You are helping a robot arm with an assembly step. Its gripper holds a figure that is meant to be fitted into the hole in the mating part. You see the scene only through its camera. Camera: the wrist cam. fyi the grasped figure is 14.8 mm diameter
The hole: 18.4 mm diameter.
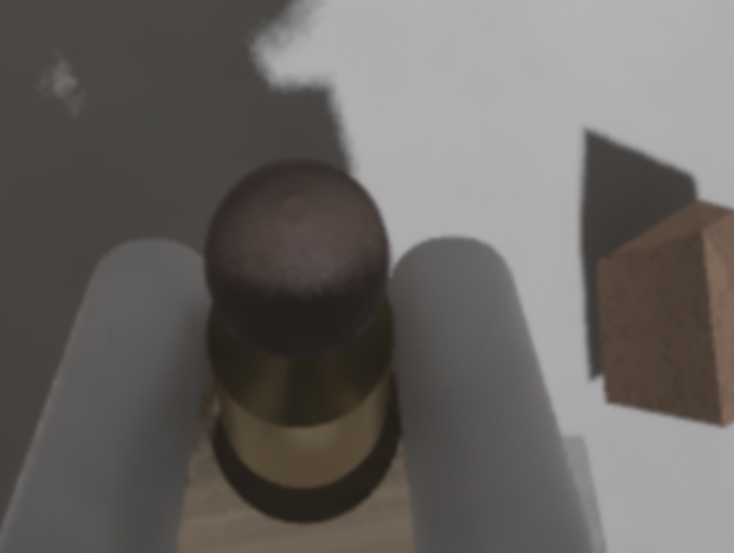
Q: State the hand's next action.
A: It's lined up and straight, so push it straight in.
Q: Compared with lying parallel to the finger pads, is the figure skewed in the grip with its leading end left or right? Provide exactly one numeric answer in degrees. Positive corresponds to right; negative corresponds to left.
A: 0.0
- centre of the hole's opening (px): (305, 411)
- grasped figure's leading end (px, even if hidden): (303, 393)
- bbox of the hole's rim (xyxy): [208, 312, 402, 524]
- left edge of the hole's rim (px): (208, 417)
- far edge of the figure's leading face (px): (300, 314)
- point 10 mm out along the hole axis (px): (303, 370)
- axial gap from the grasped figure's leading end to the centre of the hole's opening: 7.4 mm
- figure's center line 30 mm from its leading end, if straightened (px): (296, 234)
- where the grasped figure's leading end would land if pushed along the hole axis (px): (304, 423)
